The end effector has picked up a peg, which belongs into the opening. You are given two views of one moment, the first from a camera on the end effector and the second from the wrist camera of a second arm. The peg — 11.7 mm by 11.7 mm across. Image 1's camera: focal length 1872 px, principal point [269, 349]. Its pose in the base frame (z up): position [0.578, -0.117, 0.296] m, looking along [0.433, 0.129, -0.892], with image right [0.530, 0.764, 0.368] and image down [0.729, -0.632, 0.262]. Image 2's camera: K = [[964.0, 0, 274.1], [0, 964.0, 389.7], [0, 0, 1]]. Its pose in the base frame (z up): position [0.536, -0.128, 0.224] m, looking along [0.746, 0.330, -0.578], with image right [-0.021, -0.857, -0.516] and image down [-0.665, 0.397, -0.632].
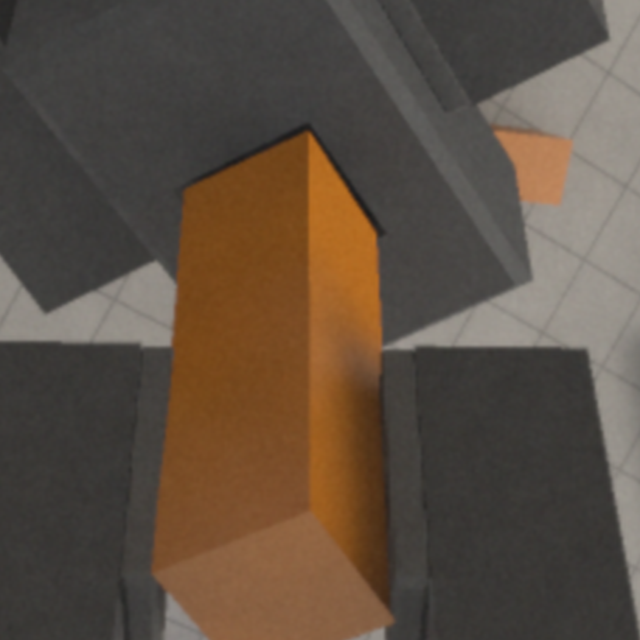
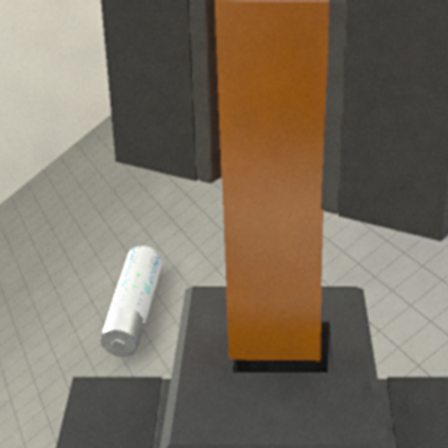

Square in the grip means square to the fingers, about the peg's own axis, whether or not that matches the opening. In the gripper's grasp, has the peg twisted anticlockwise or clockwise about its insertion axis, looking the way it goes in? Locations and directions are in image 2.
Anticlockwise
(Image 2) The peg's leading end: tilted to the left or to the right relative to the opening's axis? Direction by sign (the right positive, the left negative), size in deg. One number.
0
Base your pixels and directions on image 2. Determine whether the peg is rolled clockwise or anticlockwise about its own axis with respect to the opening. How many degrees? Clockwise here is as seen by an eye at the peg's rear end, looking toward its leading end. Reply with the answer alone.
Clockwise, 2°
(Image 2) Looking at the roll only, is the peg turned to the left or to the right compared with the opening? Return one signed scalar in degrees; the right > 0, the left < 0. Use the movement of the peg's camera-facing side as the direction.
-2
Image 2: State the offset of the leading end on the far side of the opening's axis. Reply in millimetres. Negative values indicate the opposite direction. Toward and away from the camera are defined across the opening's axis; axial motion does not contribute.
-1.7
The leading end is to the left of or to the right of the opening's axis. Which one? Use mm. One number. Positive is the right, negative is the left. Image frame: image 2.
-1.0
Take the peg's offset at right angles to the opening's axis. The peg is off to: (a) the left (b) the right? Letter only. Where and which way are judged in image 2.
a
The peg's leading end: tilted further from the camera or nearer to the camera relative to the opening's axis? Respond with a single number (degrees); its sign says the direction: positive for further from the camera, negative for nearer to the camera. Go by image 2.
1
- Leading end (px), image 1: [281, 211]
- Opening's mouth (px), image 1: [280, 212]
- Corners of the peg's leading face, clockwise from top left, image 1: [184, 189], [308, 130], [376, 233], [255, 287]
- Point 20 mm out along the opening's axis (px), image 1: [278, 363]
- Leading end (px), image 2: [275, 335]
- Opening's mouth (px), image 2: [283, 346]
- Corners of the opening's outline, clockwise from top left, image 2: [235, 321], [329, 321], [334, 373], [232, 373]
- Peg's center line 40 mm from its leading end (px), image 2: [273, 27]
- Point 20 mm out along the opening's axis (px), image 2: [283, 210]
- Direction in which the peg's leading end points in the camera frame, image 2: [0.01, 0.82, 0.57]
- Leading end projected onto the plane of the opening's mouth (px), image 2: [275, 352]
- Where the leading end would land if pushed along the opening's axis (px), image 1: [281, 193]
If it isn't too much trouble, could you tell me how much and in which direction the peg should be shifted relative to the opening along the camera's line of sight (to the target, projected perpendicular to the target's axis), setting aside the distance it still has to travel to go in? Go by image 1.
2.0 mm away from the camera
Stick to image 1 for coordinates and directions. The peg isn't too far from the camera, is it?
No, it isn't.
